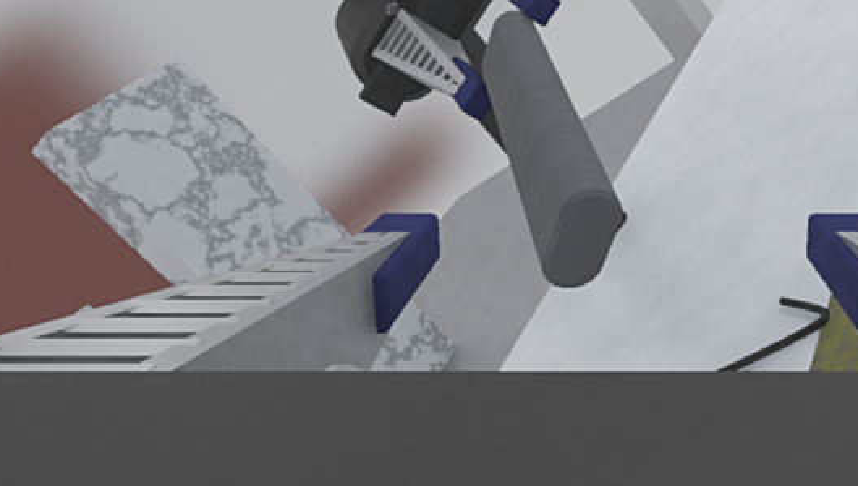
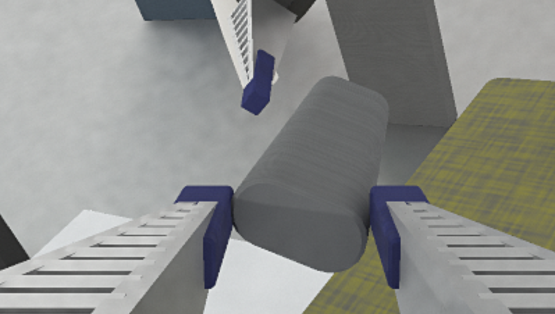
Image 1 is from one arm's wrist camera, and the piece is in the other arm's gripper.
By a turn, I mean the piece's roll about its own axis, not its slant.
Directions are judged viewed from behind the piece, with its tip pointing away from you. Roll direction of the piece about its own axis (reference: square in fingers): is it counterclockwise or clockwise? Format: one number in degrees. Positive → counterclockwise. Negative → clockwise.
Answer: -20
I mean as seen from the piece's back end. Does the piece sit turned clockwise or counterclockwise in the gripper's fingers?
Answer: clockwise
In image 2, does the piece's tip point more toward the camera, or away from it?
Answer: away
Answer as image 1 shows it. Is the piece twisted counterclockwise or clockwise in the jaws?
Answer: counterclockwise
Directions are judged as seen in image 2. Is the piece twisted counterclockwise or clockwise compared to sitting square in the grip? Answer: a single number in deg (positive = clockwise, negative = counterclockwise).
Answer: 20
